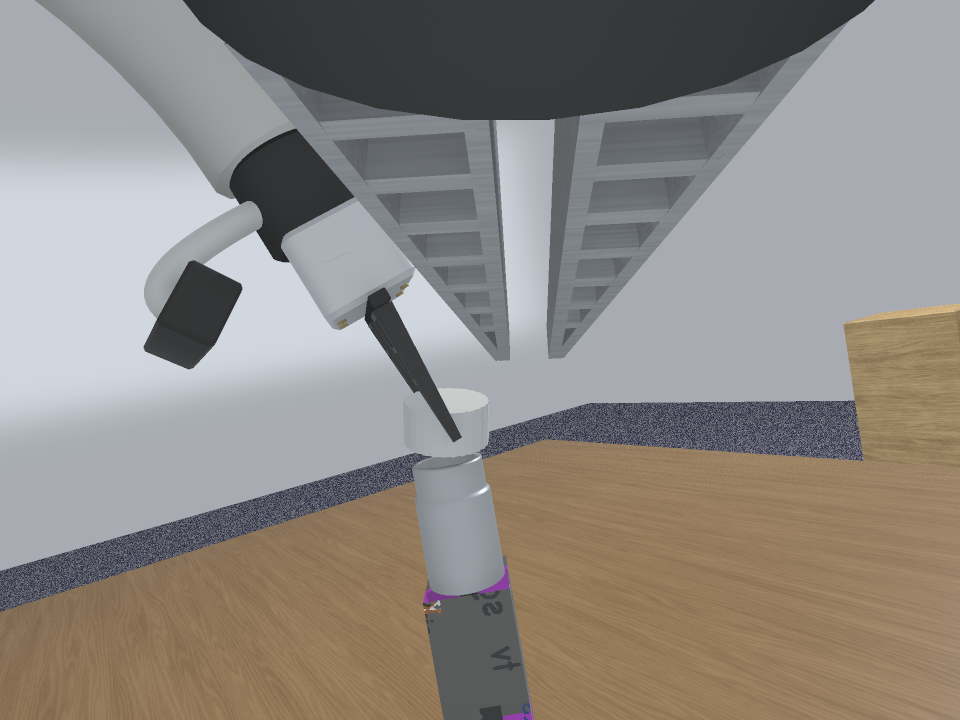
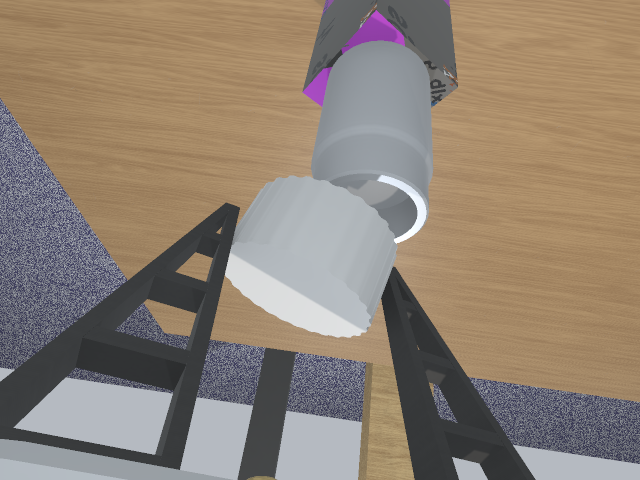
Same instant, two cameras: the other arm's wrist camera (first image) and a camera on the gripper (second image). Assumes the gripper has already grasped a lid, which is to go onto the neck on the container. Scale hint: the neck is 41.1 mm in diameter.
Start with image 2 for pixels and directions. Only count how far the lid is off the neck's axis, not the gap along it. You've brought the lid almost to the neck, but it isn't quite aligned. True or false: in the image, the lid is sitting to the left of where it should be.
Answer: True
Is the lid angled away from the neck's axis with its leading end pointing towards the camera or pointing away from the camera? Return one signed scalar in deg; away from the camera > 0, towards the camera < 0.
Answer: -1
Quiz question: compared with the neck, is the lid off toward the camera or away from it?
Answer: Toward it
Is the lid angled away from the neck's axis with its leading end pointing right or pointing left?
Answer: Right
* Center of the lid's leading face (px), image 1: [446, 440]
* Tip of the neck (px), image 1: [446, 460]
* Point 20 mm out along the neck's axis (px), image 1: [440, 426]
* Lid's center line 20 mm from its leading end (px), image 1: [446, 406]
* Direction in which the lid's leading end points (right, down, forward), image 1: [-0.01, 0.97, 0.24]
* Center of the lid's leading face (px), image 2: [324, 231]
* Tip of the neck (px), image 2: [367, 214]
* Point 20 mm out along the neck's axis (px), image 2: [363, 263]
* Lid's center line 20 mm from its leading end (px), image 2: [298, 283]
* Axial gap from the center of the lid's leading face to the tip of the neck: 13.6 mm
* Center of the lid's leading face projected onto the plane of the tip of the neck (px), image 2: [329, 198]
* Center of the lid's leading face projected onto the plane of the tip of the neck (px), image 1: [450, 464]
